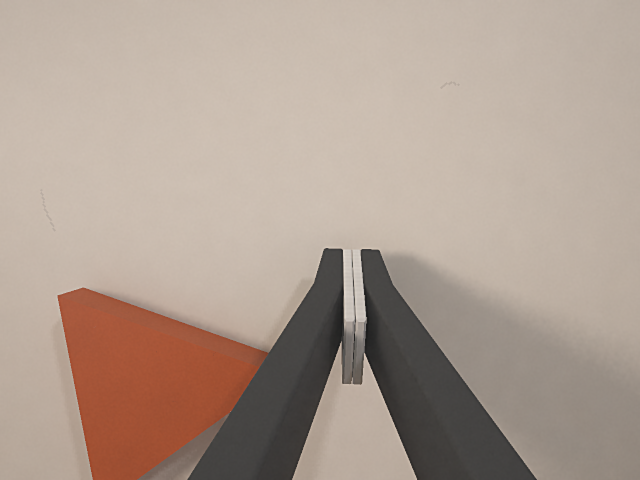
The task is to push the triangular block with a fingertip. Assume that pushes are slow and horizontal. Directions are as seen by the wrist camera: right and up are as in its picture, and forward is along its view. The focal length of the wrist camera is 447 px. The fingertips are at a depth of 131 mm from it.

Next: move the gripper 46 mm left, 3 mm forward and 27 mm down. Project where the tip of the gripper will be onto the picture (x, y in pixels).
(196, 365)

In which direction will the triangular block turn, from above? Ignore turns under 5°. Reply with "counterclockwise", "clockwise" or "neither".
clockwise

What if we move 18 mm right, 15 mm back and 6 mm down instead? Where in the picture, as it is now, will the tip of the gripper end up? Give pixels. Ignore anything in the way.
(422, 305)
